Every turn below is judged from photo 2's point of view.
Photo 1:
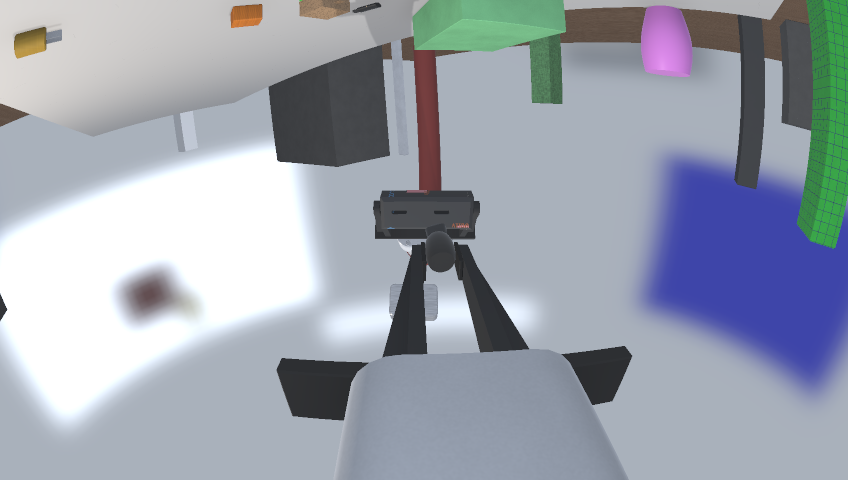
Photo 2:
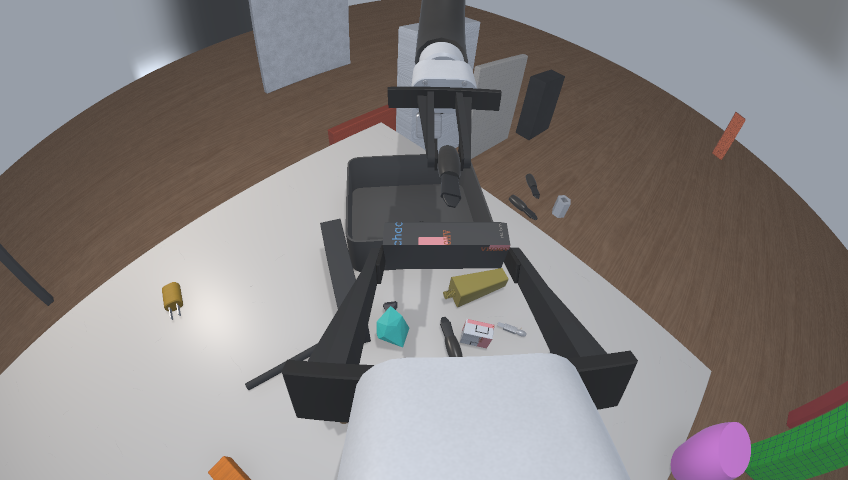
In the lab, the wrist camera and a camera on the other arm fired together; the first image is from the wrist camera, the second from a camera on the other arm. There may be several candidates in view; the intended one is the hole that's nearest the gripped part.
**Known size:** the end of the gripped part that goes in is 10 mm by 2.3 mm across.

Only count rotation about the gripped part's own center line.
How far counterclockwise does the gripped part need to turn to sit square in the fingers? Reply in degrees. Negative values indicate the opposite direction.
16
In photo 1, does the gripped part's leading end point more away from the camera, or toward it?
away
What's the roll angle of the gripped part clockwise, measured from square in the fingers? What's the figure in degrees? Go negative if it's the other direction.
16
